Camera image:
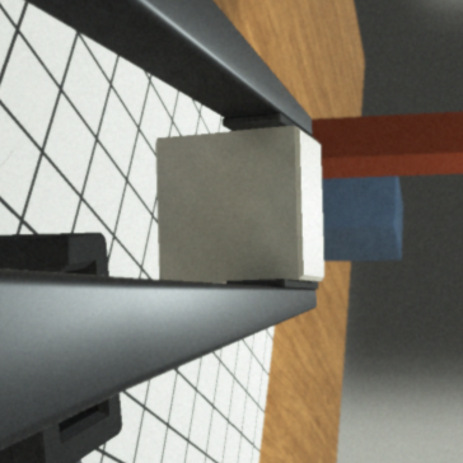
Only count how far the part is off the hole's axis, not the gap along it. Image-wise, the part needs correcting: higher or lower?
Lower
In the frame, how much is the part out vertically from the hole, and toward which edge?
22.0 mm, toward the top edge
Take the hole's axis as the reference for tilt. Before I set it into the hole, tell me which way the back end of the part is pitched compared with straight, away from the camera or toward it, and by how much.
Toward the camera by 4.5°
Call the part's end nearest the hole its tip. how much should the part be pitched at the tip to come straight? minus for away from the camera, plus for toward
+4.5°
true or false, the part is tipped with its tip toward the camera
false
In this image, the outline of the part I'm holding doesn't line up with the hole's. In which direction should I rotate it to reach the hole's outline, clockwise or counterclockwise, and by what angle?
Counterclockwise, 8.7°.
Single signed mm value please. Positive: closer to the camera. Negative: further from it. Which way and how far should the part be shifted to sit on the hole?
11.2
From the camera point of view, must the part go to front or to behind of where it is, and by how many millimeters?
To front, 11.2 mm
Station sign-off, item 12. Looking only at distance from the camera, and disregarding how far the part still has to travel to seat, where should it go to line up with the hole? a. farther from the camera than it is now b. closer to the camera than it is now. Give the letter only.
b
